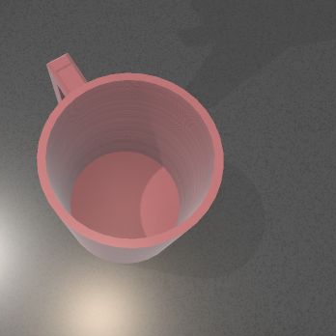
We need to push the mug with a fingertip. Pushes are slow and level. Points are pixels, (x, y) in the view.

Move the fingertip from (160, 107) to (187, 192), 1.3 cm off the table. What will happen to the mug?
It slides, and turns clockwise by about 25° (seen from above).
